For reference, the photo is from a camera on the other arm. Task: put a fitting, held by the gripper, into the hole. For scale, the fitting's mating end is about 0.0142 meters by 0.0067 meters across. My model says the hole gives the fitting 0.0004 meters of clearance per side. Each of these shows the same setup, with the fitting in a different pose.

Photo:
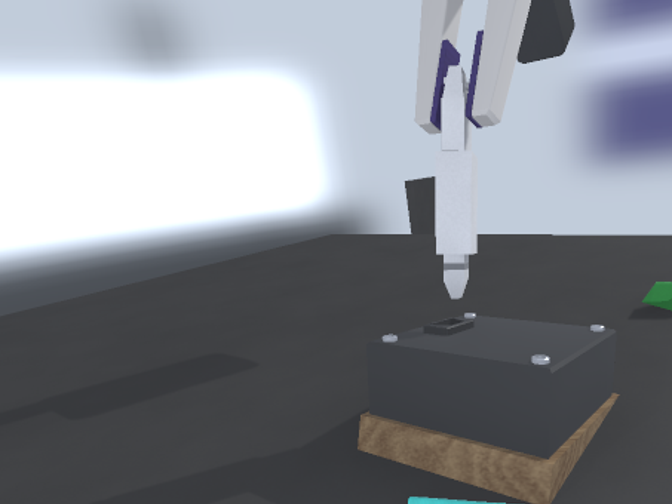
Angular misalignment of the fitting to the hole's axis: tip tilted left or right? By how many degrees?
left, 1 degree
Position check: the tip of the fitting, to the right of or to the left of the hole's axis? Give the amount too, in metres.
right, 0.0028 m

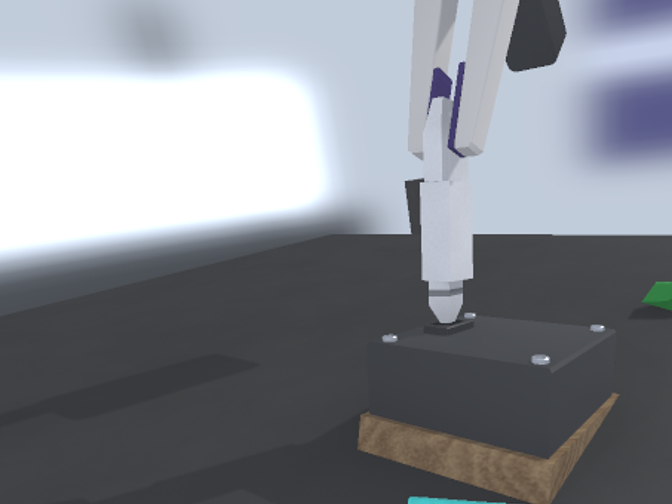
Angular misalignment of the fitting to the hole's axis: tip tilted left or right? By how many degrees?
0 degrees
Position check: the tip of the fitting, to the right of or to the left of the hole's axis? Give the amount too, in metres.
left, 0.0002 m
